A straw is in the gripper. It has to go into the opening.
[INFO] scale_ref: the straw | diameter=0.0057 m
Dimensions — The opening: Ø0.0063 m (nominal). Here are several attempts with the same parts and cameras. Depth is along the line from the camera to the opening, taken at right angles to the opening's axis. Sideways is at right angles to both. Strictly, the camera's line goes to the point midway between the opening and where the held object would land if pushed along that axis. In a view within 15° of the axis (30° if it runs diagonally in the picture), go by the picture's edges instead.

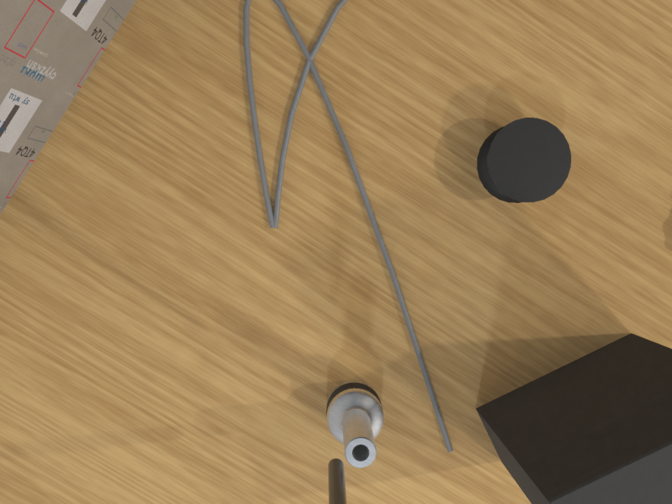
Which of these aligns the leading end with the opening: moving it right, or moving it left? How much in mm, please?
right, 9.4 mm
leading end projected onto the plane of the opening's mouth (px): [335, 463]

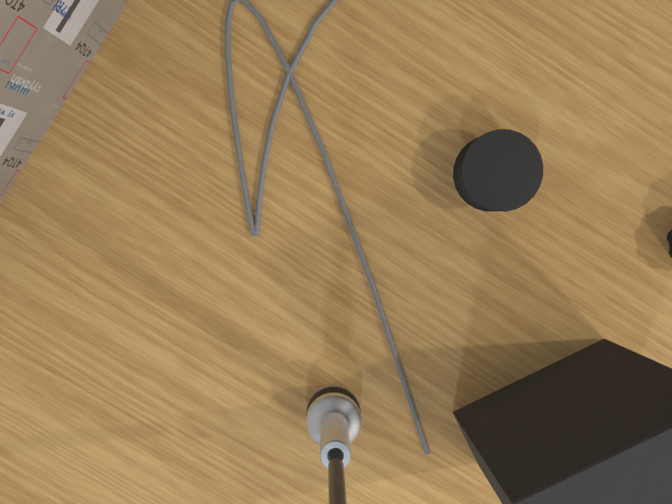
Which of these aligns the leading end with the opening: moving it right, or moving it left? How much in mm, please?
0.0 mm
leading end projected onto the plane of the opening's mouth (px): [335, 455]

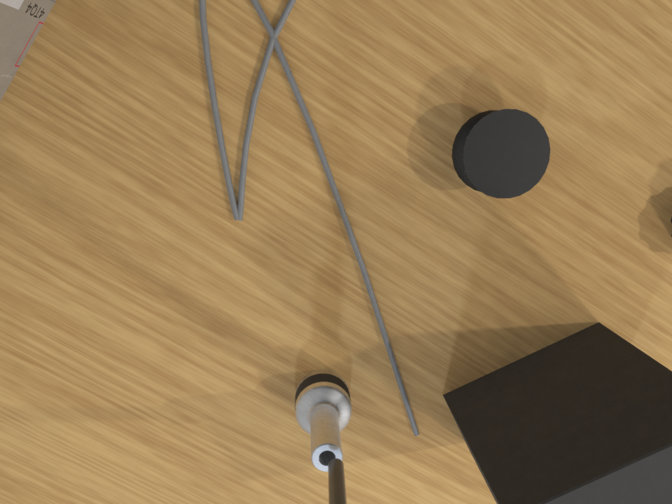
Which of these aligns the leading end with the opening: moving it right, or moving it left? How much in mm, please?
left, 2.9 mm
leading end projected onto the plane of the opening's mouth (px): [335, 458]

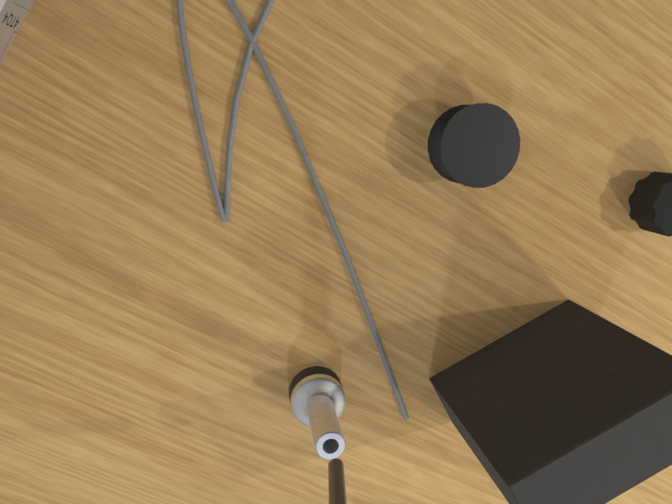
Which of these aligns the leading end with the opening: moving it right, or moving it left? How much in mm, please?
right, 0.1 mm
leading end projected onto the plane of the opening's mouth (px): [330, 446]

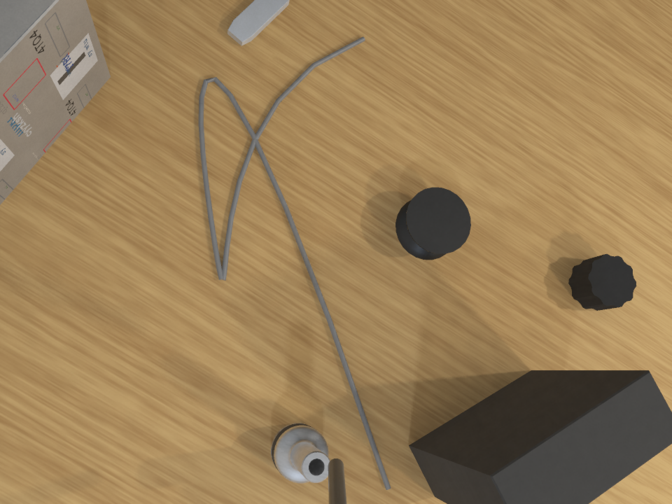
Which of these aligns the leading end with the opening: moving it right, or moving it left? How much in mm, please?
left, 3.7 mm
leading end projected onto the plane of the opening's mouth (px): [325, 458]

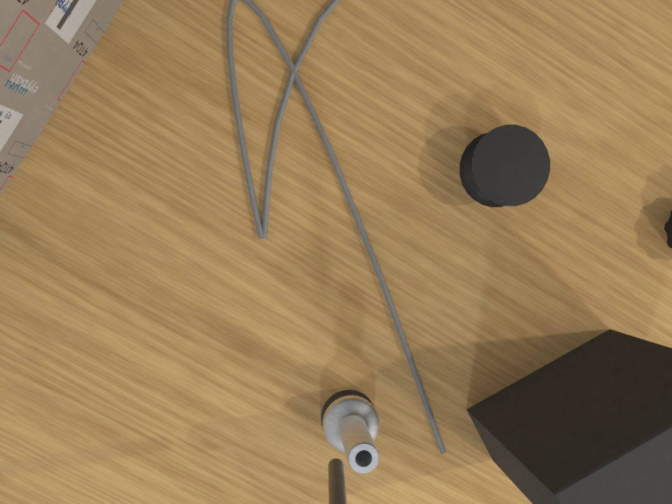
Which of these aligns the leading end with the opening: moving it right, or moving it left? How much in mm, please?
right, 10.4 mm
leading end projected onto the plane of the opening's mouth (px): [335, 463]

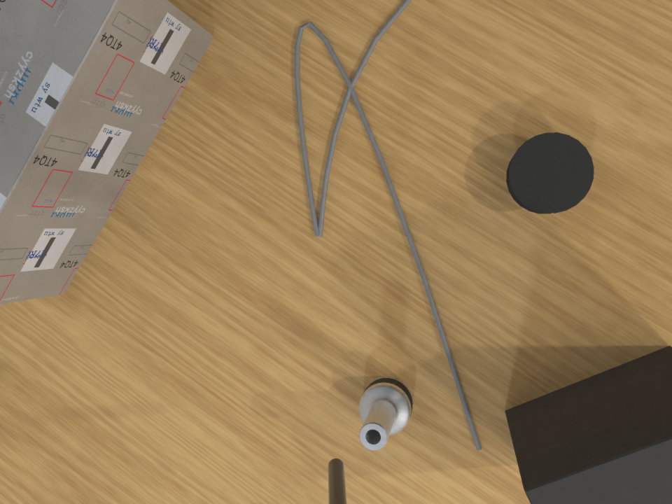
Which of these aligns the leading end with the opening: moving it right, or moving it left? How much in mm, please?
right, 8.0 mm
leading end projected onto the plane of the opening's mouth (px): [351, 436]

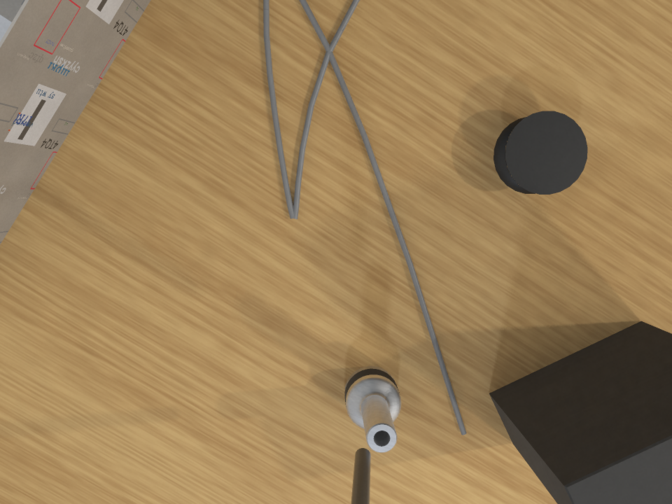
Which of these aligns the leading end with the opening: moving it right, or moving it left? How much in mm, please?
right, 8.1 mm
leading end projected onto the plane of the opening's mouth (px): [360, 441]
